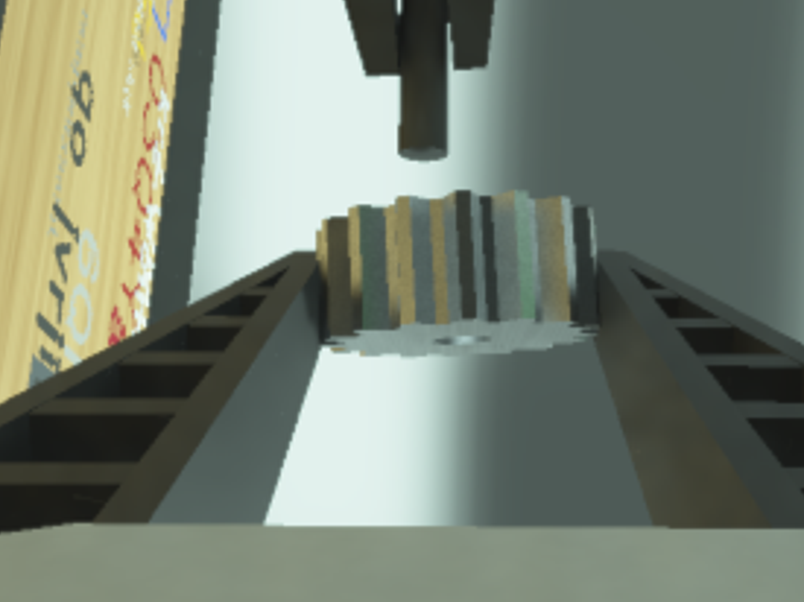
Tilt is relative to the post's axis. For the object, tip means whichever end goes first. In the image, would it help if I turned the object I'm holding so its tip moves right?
Yes
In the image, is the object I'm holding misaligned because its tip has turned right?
No
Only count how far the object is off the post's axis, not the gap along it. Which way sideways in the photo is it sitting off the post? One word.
right
